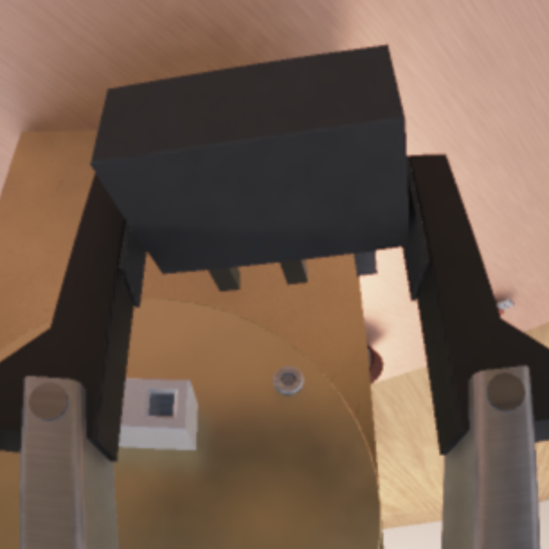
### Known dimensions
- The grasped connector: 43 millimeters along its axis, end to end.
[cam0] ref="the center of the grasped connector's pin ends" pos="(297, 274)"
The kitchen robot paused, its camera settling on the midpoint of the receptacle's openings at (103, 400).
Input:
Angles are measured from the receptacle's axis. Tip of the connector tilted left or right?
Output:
Right
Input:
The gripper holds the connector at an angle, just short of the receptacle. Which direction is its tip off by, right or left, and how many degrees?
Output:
Right, 11 degrees
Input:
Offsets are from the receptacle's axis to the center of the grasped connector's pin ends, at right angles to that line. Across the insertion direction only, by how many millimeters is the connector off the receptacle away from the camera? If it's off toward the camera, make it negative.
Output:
+3.4 mm
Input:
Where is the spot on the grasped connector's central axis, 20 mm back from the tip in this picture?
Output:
(276, 210)
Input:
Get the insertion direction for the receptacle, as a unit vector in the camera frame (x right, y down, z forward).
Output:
[0.00, 0.67, 0.74]
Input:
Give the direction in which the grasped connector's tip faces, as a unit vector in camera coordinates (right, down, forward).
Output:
[0.19, 0.64, 0.74]
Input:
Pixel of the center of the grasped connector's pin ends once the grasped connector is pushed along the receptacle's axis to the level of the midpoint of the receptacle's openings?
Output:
(292, 338)
